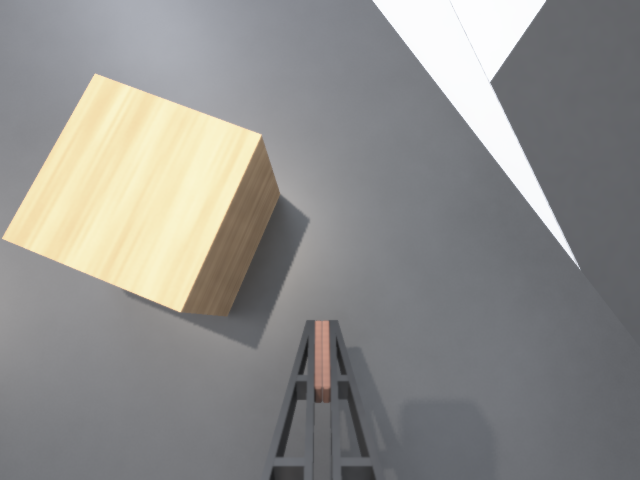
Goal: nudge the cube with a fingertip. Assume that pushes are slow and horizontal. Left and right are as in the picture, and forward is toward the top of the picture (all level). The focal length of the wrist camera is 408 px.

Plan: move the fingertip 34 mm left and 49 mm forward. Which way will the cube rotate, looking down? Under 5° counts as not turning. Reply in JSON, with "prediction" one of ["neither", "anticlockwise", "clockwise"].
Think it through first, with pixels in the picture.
The push goes from (322, 328) to (229, 188).
In the picture, it goes mostly up.
The center of mass is at (170, 211). Projected to the push's height, it's at (156, 201).
The push's line passes right of the center of mass.
Pushing up, right of the center of mass, turns it counterclockwise.
Answer: {"prediction": "anticlockwise"}
